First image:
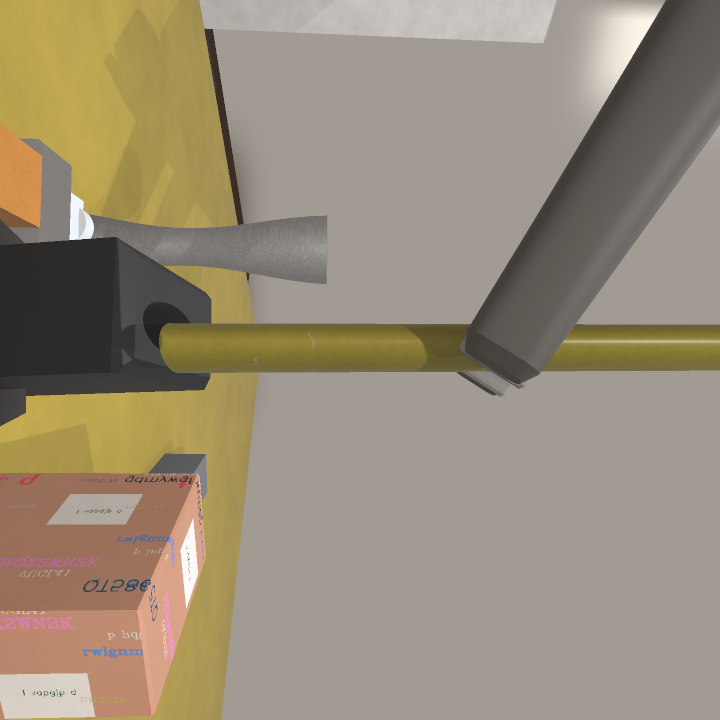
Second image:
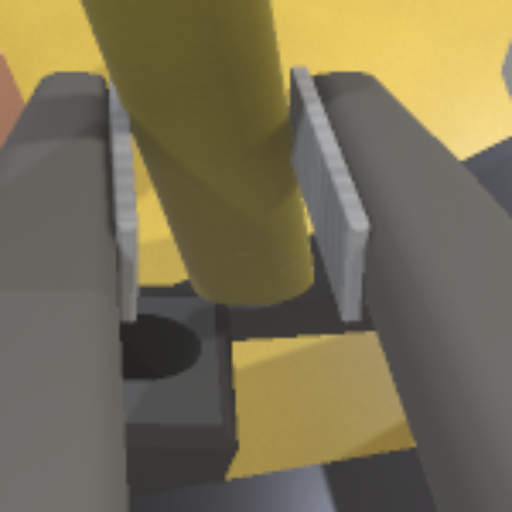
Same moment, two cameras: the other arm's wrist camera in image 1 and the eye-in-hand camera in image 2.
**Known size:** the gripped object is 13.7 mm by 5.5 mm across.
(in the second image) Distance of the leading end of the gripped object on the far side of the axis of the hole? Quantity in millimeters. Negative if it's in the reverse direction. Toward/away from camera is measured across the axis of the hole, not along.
+9

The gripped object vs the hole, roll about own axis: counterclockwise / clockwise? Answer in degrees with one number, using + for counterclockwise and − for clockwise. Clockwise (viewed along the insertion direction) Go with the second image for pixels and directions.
+1

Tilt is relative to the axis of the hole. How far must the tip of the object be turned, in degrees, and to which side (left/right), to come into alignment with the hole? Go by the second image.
12 degrees, left

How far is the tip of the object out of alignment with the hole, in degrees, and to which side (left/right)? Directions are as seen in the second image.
12 degrees, right
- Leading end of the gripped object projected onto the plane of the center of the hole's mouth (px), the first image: (117, 351)
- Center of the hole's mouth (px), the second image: (133, 346)
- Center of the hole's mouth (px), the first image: (170, 329)
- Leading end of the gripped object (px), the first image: (175, 348)
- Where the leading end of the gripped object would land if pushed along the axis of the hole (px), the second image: (245, 301)
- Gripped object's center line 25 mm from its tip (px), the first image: (387, 348)
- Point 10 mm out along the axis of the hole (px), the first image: (237, 326)
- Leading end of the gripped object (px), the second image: (252, 280)
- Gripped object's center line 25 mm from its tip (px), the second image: (228, 192)
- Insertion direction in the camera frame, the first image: [-0.99, 0.04, 0.13]
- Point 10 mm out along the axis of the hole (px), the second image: (137, 319)

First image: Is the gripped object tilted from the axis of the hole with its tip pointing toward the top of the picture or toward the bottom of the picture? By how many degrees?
3° up

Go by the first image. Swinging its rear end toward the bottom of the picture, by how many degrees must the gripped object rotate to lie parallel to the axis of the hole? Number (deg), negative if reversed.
-3

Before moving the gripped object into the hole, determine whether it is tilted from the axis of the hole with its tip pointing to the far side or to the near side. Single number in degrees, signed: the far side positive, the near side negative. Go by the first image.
-12
